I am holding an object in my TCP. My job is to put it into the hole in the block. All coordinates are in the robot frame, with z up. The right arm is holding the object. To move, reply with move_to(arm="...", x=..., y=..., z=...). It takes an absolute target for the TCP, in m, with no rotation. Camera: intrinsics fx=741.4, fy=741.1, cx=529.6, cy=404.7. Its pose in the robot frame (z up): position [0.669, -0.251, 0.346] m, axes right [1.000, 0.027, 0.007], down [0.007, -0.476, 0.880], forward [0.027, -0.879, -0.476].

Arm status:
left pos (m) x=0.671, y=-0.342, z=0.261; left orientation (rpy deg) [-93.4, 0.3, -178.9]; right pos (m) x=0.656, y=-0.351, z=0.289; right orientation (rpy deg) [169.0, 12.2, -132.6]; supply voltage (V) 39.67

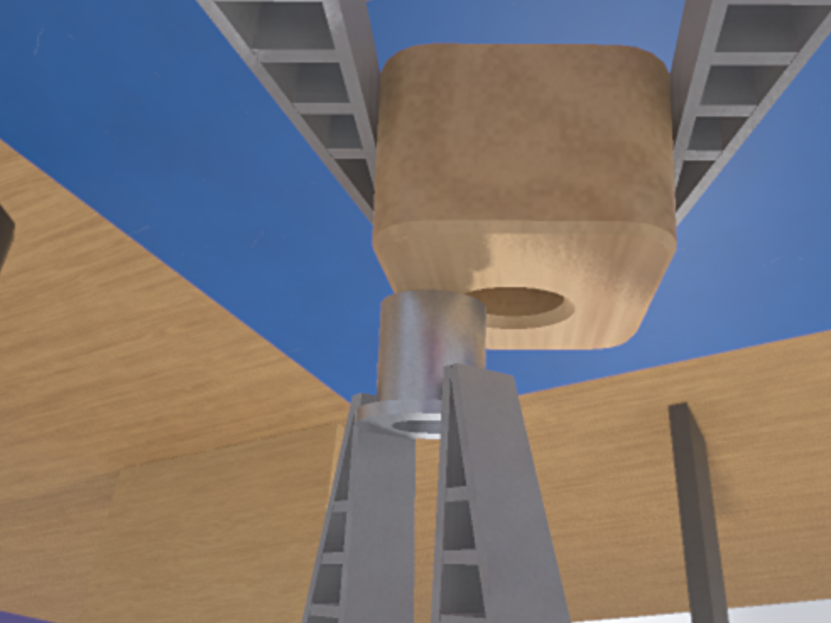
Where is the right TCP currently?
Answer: x=0.656, y=-0.351, z=0.289

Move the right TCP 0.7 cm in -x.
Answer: move_to(arm="right", x=0.649, y=-0.351, z=0.289)

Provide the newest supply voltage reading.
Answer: 39.67 V

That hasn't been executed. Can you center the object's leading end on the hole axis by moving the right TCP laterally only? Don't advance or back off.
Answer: move_to(arm="right", x=0.668, y=-0.352, z=0.289)
